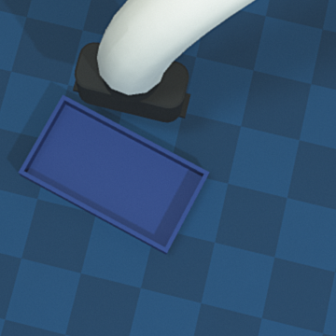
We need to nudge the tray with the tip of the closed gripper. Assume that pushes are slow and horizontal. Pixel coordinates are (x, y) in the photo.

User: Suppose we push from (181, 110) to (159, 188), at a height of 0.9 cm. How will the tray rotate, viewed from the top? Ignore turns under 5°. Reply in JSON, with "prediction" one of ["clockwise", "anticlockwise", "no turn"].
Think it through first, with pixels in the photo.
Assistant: In the photo, it goes mostly down.
The center of mass is at (114, 174).
The push's line passes right of the center of mass.
Pushing down, right of the center of mass, turns it clockwise.
Answer: {"prediction": "clockwise"}
